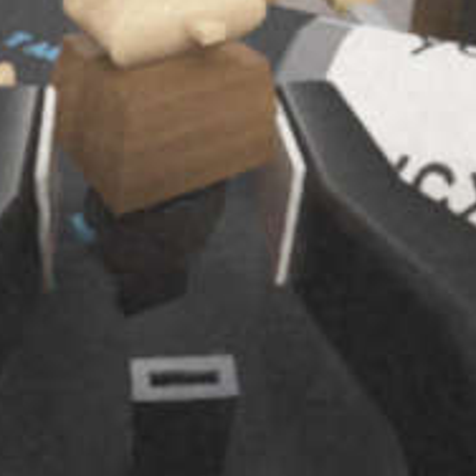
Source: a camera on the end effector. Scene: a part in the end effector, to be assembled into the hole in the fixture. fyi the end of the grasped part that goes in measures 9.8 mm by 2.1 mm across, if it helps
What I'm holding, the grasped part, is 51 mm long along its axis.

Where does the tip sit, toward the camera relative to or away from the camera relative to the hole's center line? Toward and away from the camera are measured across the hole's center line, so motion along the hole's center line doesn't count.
Toward
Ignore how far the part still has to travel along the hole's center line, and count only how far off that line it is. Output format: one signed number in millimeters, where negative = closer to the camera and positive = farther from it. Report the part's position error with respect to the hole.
-4.5
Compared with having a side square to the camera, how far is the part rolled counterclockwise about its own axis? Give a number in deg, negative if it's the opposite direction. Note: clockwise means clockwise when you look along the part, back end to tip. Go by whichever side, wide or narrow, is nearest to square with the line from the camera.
32
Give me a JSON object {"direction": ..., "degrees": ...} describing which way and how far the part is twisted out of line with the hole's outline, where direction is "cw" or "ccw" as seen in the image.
{"direction": "ccw", "degrees": 26}
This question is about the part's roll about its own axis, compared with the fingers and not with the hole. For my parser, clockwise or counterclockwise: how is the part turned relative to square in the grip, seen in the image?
counterclockwise
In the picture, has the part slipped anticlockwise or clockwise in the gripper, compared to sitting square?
anticlockwise
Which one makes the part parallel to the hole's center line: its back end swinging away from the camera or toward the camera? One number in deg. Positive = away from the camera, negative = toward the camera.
0
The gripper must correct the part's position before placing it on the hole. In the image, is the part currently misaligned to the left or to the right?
To the left
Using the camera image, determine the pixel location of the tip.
[151, 303]
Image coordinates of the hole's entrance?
[184, 377]
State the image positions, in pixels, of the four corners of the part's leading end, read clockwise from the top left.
[118, 309], [177, 287], [184, 296], [125, 318]
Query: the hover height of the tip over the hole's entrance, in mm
23.4 mm
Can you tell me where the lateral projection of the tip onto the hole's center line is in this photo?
[194, 283]
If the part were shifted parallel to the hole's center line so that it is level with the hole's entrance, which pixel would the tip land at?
[146, 396]
